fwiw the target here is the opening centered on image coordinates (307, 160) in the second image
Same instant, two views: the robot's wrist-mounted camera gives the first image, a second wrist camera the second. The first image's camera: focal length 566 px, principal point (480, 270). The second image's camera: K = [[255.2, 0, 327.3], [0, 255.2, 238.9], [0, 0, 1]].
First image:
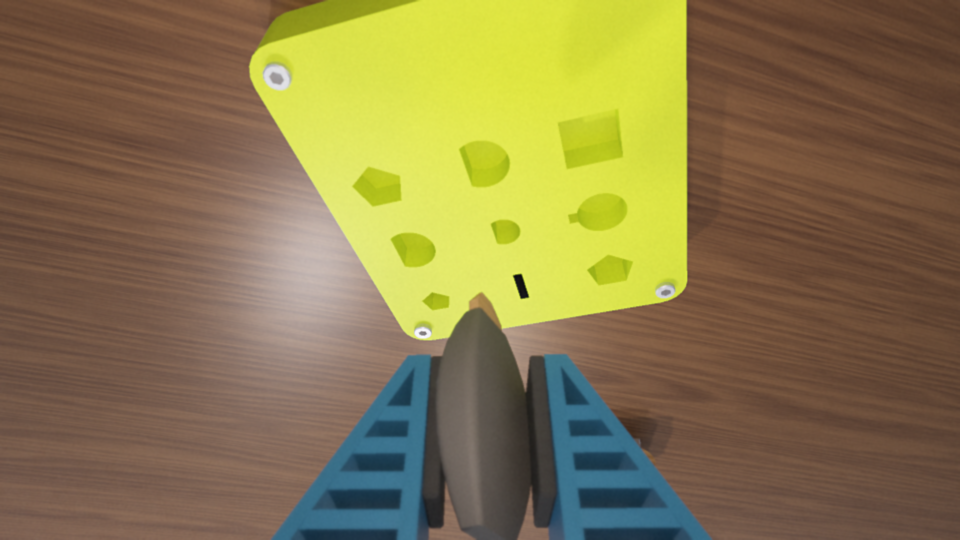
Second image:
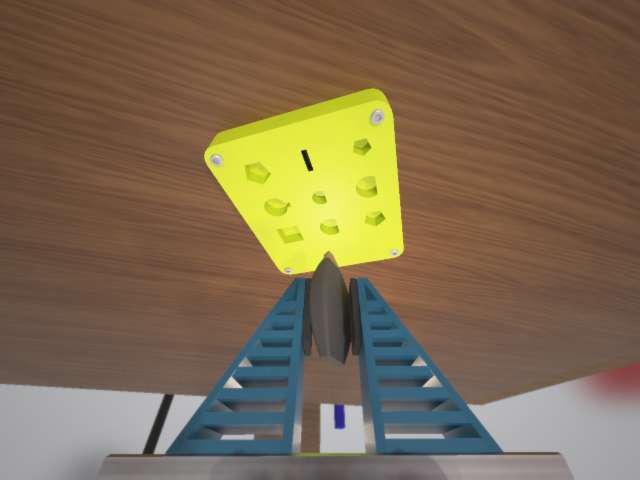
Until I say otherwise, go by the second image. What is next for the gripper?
Roll the held piece 14.1° clockwise, as seen from its tail end. Shift the held piece 10.9 mm left and 26.9 mm towards the camera. Then slide it straight in.
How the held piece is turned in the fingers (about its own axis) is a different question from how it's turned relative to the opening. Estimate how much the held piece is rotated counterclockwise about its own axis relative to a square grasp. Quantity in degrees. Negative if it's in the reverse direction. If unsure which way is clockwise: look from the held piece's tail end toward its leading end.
29.0
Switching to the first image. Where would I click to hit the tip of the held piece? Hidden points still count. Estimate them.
(485, 297)
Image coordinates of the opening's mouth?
(521, 286)
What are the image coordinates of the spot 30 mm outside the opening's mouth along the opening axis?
(528, 389)
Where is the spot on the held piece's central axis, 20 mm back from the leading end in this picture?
(486, 391)
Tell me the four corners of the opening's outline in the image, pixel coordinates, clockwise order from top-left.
(512, 274), (521, 272), (529, 297), (520, 299)
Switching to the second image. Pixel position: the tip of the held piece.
(330, 253)
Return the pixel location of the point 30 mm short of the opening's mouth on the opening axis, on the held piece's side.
(302, 208)
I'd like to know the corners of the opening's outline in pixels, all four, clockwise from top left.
(300, 150), (306, 149), (313, 170), (308, 171)
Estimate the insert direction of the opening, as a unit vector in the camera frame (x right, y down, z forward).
[0.00, -0.73, 0.68]
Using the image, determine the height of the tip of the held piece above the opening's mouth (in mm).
26.8
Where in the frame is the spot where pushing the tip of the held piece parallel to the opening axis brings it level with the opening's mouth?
(330, 211)
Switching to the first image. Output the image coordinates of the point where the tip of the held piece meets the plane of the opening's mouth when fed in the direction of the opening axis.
(484, 204)
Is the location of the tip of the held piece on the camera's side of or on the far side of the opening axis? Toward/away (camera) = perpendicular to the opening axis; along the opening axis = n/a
Camera's side
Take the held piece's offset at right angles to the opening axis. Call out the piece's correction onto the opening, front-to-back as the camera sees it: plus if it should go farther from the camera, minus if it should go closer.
+27.9 mm
